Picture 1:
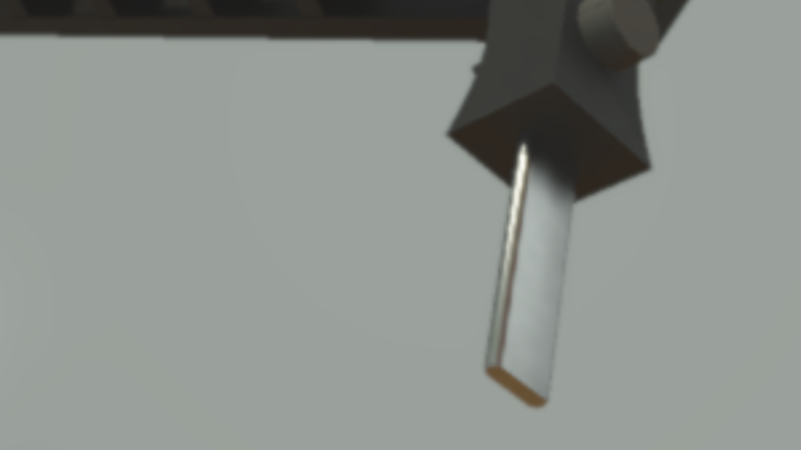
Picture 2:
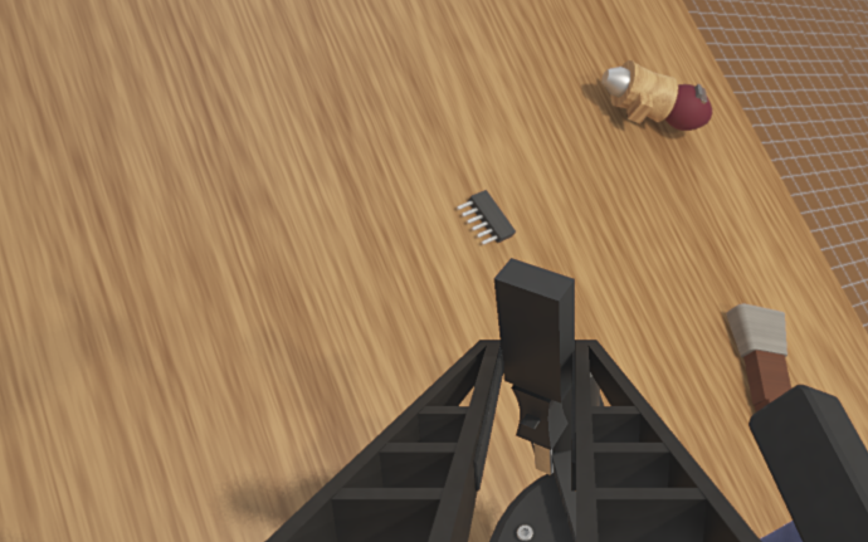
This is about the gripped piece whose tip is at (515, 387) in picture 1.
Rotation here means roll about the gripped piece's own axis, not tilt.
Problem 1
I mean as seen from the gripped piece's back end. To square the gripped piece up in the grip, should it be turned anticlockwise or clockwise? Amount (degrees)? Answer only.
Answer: 26° anticlockwise
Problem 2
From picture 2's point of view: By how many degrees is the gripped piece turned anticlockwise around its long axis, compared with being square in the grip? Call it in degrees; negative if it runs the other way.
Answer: -26
